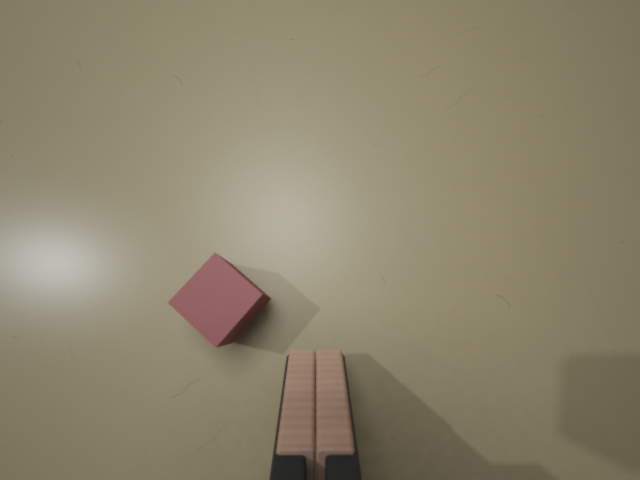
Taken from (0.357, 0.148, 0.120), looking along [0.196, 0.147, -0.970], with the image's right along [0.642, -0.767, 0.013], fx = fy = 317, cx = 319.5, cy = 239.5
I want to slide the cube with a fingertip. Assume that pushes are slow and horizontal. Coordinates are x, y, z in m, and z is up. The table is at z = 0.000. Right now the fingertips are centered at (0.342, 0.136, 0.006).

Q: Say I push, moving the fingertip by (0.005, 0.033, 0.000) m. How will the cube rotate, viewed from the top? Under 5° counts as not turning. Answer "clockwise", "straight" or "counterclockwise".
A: counterclockwise
